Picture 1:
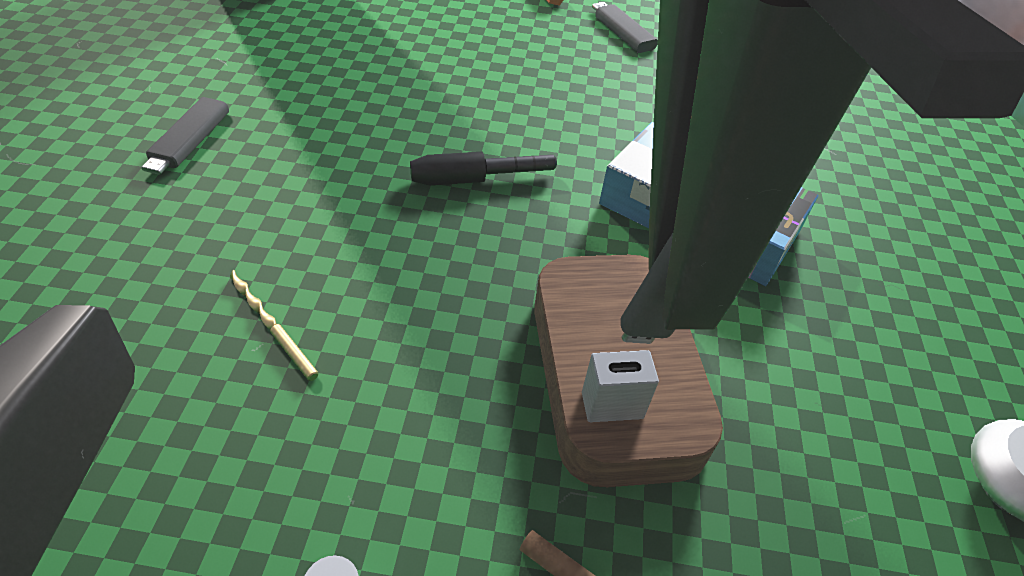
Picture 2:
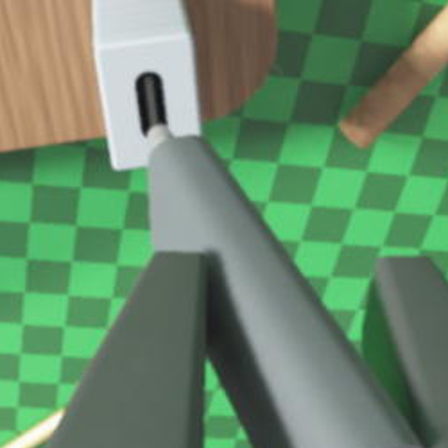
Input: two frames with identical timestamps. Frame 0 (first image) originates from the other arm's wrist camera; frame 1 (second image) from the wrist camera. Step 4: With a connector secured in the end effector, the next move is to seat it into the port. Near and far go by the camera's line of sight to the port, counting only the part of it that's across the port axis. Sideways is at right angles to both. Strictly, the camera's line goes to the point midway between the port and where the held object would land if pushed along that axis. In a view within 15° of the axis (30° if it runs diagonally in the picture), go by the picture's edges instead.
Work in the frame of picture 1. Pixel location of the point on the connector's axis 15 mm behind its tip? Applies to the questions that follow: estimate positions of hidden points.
(656, 311)
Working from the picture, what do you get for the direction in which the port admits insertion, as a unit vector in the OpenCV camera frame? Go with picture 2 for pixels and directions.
[-0.12, -0.60, 0.79]
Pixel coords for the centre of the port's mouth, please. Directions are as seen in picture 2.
(151, 106)
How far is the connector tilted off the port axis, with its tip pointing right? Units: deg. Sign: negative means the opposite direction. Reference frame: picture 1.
-8
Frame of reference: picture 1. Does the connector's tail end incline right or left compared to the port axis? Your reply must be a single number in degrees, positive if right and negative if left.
8
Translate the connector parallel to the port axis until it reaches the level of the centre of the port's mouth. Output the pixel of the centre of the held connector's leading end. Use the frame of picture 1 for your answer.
(627, 366)
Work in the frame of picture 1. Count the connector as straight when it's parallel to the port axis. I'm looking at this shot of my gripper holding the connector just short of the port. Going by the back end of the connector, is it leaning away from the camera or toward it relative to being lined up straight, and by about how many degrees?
Toward the camera, 9°
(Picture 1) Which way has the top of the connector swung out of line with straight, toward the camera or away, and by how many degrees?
Toward the camera, 9°
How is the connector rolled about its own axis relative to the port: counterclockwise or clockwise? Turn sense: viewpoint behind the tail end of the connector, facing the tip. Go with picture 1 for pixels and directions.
clockwise
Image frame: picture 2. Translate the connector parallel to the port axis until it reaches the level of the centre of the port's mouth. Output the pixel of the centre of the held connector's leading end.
(150, 100)
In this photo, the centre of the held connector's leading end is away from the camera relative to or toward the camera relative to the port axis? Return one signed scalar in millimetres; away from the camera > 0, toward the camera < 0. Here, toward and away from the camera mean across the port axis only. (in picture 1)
0.3
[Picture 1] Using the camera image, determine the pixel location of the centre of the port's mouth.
(625, 367)
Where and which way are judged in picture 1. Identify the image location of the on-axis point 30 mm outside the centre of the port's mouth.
(649, 293)
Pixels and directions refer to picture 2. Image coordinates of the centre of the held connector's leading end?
(159, 160)
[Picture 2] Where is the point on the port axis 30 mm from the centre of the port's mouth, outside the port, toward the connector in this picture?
(178, 283)
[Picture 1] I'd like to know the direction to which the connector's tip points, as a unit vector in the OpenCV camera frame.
[-0.15, 0.50, 0.85]
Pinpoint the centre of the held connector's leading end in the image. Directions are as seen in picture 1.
(637, 339)
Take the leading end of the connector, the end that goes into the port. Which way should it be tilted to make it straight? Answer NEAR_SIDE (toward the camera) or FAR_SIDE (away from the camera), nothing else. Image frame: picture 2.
NEAR_SIDE
